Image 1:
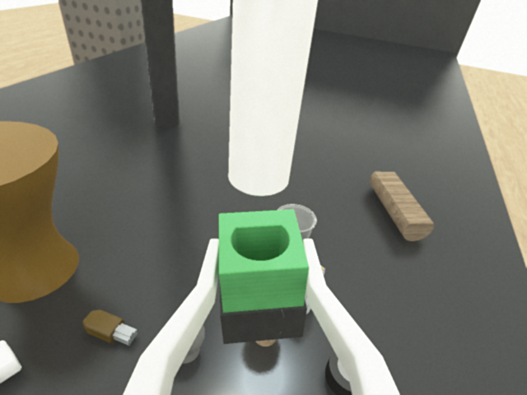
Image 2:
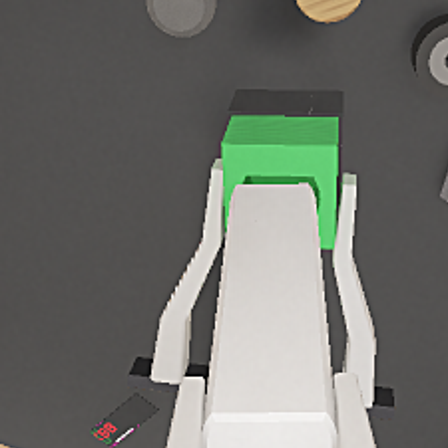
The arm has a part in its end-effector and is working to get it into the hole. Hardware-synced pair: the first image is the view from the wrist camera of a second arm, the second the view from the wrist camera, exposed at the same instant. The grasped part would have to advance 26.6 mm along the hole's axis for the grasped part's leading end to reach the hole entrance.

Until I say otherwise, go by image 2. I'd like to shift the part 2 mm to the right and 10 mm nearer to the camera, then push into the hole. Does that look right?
Not yet. That move goes the wrong way. Swing the part's back end 4° to the left, pivoting on its tip. Move the part 2 mm to the right and 10 mm further from the camera. Then guide it straight in.
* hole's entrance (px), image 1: [260, 237]
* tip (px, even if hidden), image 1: [258, 179]
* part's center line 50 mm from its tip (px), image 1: [269, 63]
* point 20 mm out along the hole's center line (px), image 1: [260, 205]
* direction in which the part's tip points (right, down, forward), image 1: [-0.08, 0.79, 0.61]
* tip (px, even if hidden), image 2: [273, 204]
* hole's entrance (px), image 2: [279, 198]
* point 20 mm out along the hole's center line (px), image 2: [275, 224]
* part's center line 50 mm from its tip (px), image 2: [271, 287]
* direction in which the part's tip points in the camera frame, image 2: [0.00, -0.51, 0.86]
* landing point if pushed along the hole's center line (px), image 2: [279, 171]
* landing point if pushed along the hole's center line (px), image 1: [258, 223]
